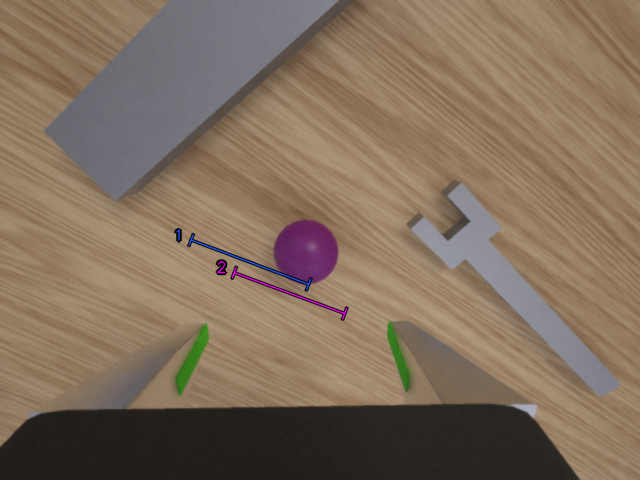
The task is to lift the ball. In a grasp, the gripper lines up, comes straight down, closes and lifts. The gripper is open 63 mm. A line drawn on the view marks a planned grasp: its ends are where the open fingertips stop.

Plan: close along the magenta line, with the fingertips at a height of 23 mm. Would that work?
No
